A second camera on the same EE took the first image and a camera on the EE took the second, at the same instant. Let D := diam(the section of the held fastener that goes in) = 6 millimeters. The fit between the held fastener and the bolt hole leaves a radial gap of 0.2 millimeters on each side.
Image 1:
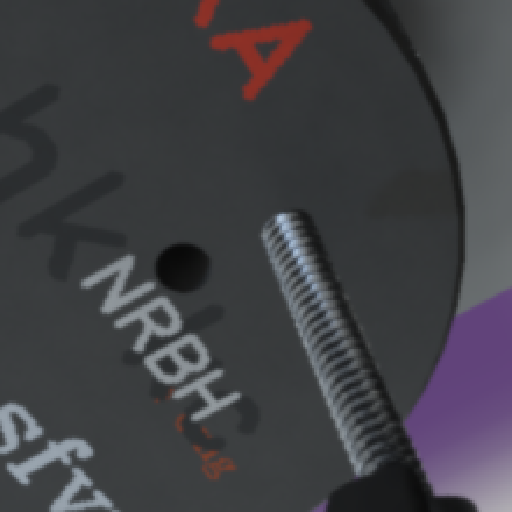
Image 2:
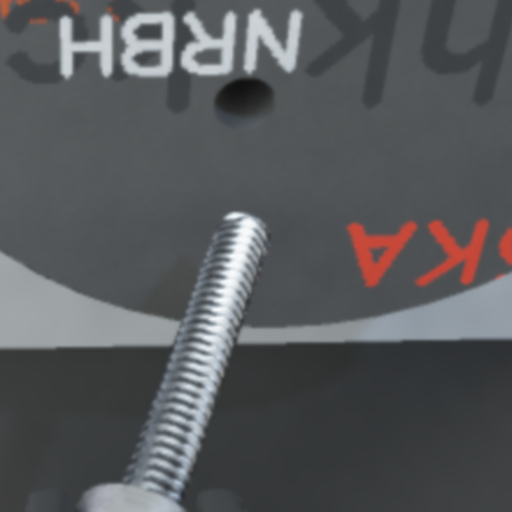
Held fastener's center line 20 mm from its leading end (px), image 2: (197, 364)
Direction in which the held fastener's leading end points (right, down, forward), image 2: [0.34, -0.67, 0.66]
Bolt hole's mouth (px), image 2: (244, 104)
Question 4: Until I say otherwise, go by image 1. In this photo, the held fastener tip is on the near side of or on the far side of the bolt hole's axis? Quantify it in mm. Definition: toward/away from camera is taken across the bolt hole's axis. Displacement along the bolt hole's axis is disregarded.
6.6 mm to the near side
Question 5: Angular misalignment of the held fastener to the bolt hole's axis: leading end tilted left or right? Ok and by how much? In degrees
11° left
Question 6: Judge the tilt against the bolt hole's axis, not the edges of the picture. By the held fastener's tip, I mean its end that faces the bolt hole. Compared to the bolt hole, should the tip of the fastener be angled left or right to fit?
Right.
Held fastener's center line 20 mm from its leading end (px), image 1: (345, 367)
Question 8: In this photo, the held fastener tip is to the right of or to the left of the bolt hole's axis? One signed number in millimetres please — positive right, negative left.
11.7
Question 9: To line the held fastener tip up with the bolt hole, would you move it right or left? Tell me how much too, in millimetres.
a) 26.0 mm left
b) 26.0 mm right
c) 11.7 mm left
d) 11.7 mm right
c
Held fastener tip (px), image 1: (287, 228)
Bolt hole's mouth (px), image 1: (183, 268)
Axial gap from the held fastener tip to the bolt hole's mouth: 4.8 mm
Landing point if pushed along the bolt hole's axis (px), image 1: (283, 207)
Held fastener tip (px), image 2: (244, 231)
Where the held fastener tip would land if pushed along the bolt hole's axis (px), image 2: (239, 204)
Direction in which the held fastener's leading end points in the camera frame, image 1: [-0.31, -0.71, 0.63]
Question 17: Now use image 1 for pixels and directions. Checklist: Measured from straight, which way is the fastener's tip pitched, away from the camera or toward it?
The tip is pitched 17° toward the camera.
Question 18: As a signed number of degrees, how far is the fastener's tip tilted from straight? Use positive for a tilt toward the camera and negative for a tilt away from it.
+17°
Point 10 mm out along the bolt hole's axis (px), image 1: (183, 315)
